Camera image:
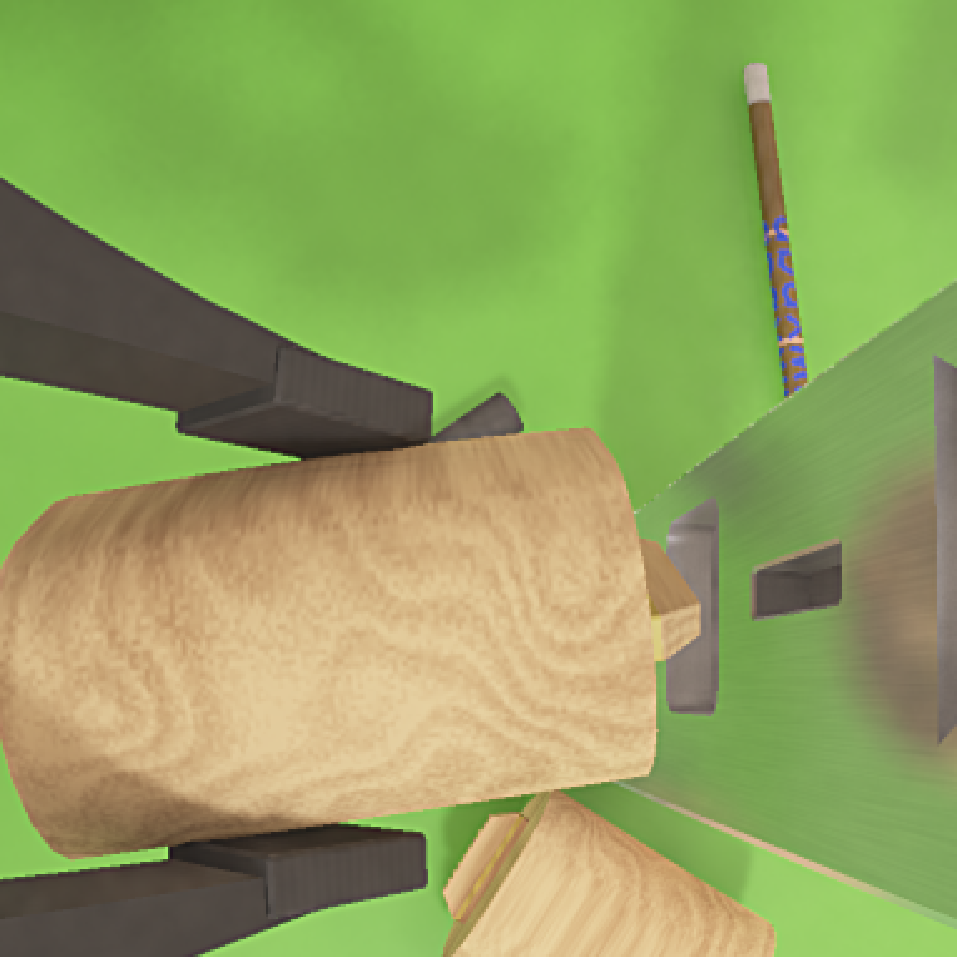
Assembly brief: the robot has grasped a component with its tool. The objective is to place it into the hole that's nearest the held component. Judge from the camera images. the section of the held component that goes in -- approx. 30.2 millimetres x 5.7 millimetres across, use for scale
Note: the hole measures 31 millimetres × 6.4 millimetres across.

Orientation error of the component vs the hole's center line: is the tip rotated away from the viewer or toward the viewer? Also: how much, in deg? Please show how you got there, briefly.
If it were straight, the component would be seen about 76° from end-on
It's seen about 78° from end-on
Its tail end leans 78 - 76 = 2° away from the viewer, so its tip points toward the viewer
Answer: Toward, 2 degrees
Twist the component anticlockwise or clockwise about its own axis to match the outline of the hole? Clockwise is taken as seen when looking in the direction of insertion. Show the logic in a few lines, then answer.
Across its tip, its midline runs from (677, 569) to (678, 600)
Matched to the hole, that would run from (675, 568) to (679, 601)
So it's rolled about 26° clockwise
Answer: Anticlockwise
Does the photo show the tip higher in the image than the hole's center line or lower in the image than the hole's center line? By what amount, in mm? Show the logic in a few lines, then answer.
Tip at (677, 585), hole at (790, 584)
Gap along the axis ≈ 12.5 mm
Pushed straight in, it lands at (774, 588)
Its miss has a component of 4.7 px toward the bottom of the picture
Scale that way ≈ 8.11 px/mm
Offset = 4.7 / 8.11 = 0.6 mm
Answer: Lower, 0.6 mm
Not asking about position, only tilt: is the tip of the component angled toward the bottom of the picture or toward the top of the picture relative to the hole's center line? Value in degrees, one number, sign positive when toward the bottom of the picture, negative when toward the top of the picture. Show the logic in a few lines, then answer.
Tip at (677, 585)
50 mm back along its center line: (269, 639)
If it were straight, that would be at (263, 577)
The difference has a component of 61.6 px toward the bottom of the picture
At about 8.64 px/mm, that's 61.6 / 8.64 = 7.1 mm
Its tail end leans asin(7.1 / 50) = 8° that way, so its tip points toward the top of the picture
Answer: -8
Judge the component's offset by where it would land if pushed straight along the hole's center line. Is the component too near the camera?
No
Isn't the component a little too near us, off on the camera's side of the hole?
No
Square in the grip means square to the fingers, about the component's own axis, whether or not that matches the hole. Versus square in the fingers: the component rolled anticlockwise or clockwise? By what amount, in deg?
Clockwise, 26 degrees
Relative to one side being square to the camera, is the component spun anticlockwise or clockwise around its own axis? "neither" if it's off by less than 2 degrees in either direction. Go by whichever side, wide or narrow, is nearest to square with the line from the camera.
Clockwise
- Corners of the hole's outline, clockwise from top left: (751, 570), (840, 541), (840, 600), (751, 618)
